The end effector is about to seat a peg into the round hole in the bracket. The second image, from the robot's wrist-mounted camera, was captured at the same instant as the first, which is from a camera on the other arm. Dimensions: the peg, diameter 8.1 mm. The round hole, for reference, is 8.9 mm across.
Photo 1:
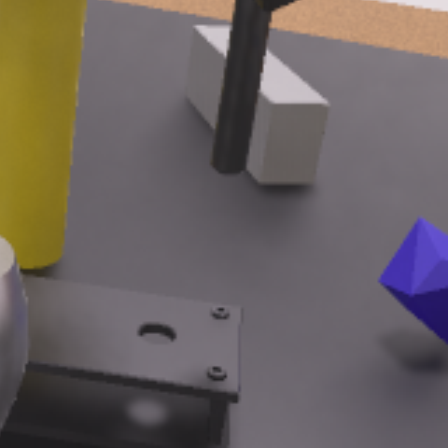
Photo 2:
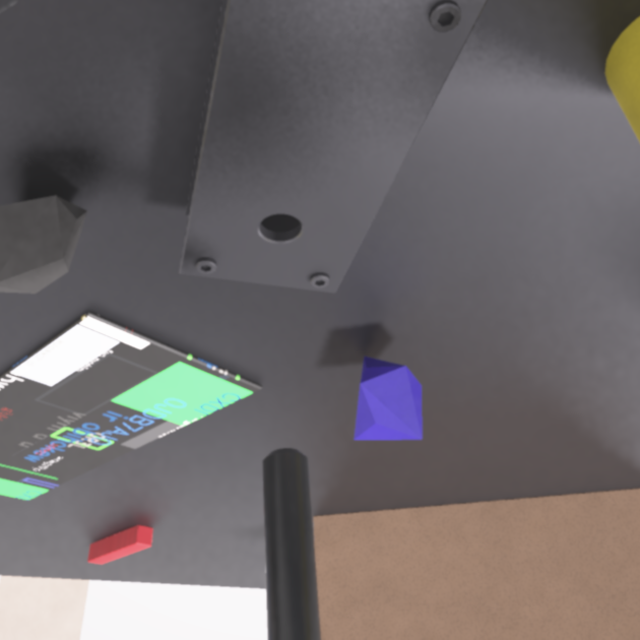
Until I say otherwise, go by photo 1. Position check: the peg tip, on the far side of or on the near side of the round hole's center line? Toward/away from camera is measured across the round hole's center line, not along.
far side

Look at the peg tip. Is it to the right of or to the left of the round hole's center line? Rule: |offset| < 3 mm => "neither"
right

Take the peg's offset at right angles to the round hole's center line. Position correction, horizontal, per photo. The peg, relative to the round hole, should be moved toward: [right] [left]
Left

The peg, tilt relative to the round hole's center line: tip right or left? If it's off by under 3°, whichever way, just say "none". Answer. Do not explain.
none

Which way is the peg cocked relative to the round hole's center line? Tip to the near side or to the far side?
near side

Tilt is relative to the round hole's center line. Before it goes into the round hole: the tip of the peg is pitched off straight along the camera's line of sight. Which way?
Toward the lens
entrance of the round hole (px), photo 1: [157, 333]
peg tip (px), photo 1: [227, 170]
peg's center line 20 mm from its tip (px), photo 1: [241, 85]
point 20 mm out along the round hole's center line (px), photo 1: [167, 260]
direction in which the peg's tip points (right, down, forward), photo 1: [-0.10, 0.91, 0.40]
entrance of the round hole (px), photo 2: [280, 229]
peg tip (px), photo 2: [284, 453]
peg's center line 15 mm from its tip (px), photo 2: [289, 544]
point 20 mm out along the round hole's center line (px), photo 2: [281, 310]
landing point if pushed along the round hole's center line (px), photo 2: [282, 261]
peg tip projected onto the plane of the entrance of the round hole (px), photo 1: [201, 333]
